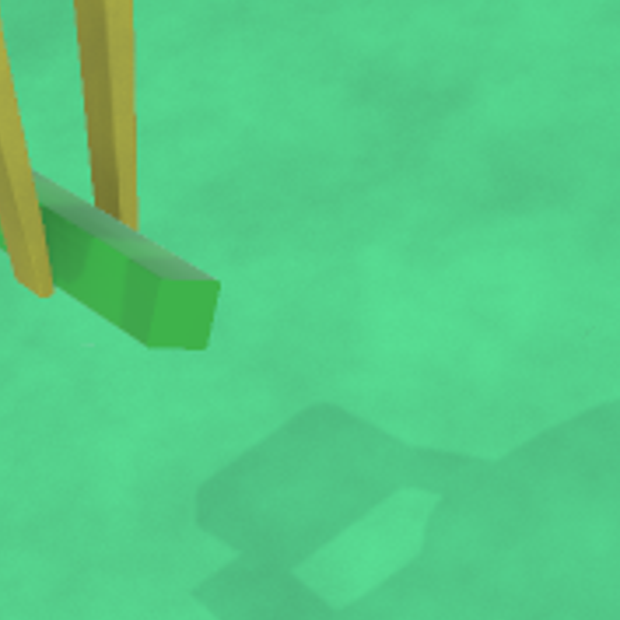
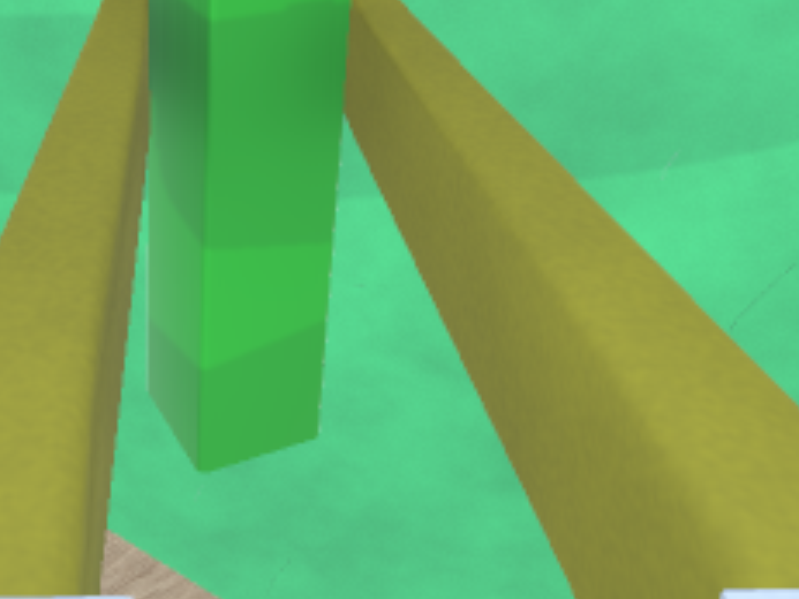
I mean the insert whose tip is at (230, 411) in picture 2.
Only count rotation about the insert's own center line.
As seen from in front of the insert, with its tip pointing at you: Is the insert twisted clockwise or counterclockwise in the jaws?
Clockwise
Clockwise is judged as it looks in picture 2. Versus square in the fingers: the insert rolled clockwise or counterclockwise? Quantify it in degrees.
23° counterclockwise
